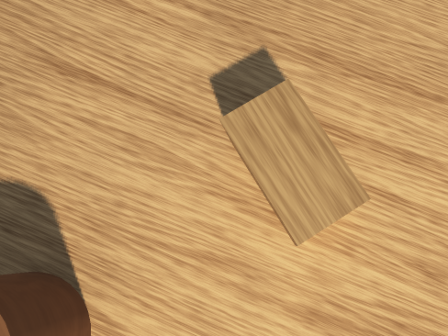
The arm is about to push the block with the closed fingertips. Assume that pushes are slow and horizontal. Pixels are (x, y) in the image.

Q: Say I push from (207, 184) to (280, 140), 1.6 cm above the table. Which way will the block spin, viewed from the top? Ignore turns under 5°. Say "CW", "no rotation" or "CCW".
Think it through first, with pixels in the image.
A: In the image, it goes mostly right.
The center of mass is at (292, 167).
The push's line passes above the center of mass.
Pushing right, above the center of mass, turns it clockwise.
Answer: CW
